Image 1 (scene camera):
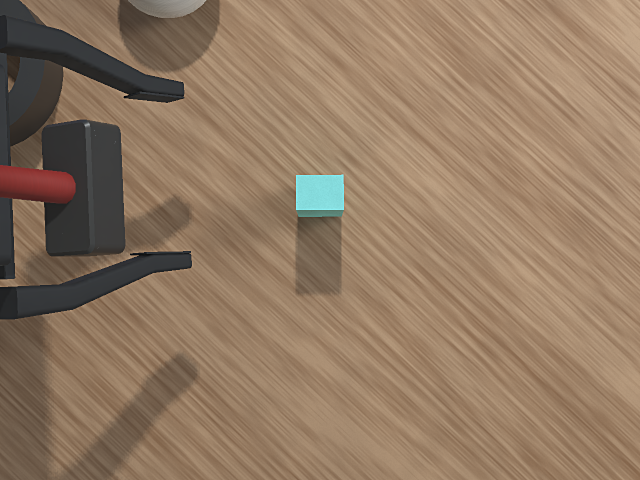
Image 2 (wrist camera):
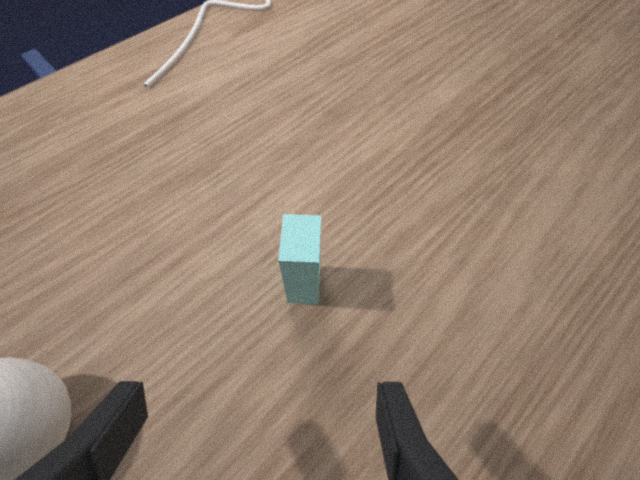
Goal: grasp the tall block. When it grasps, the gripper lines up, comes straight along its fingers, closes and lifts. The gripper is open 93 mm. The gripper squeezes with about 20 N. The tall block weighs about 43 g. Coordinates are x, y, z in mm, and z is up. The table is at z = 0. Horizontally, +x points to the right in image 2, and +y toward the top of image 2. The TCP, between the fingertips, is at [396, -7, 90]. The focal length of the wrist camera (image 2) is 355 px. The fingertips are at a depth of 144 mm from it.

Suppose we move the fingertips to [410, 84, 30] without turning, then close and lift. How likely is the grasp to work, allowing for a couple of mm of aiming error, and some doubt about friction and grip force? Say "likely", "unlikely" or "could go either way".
likely

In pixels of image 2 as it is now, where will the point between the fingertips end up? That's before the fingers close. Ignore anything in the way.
[304, 260]
